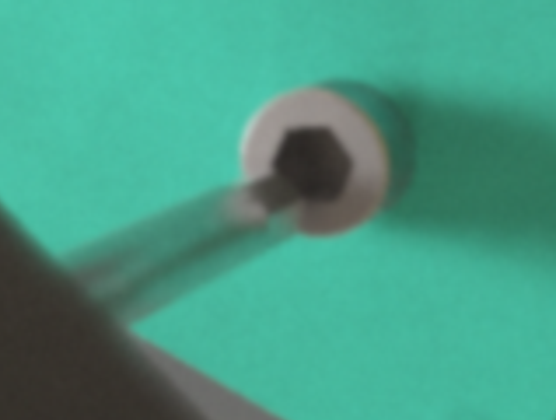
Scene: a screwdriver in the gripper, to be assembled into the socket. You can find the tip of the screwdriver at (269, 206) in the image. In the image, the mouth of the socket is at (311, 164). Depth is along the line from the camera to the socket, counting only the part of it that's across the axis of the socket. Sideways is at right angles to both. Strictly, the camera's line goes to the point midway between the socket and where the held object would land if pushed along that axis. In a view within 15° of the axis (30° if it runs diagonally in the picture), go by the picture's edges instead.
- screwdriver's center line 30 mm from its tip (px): (134, 271)
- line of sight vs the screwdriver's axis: 22 degrees
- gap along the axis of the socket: 1.7 mm
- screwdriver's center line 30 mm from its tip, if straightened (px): (135, 272)
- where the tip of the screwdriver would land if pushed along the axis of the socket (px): (276, 203)
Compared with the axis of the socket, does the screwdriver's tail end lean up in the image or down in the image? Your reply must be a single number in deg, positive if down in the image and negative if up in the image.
0
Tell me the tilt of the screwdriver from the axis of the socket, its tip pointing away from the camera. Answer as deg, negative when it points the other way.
0
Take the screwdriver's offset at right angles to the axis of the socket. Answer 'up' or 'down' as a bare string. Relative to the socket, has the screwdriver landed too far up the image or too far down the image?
down
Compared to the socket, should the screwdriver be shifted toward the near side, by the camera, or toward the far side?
Toward the near side, 4.5 mm.
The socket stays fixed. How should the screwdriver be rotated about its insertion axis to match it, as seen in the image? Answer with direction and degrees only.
clockwise 10 degrees
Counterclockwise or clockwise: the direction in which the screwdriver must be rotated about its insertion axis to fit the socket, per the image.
clockwise
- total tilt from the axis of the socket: 0 degrees
